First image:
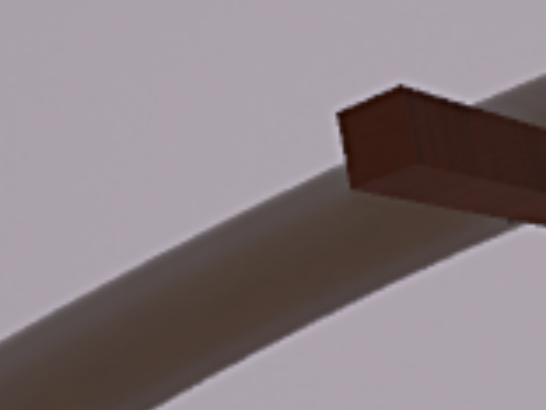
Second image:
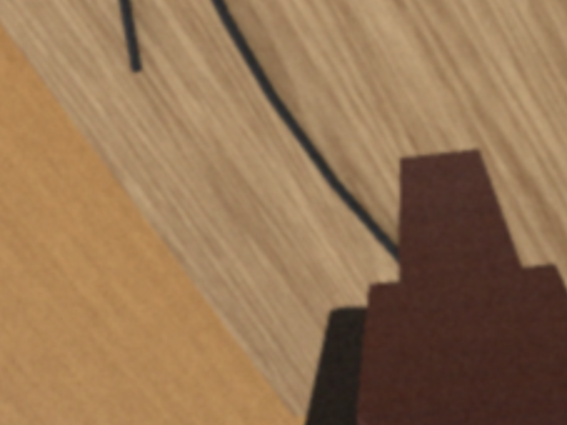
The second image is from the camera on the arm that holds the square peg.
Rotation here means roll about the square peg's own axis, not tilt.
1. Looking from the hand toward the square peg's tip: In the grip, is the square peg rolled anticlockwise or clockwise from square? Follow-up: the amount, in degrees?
Anticlockwise, 6.4 degrees
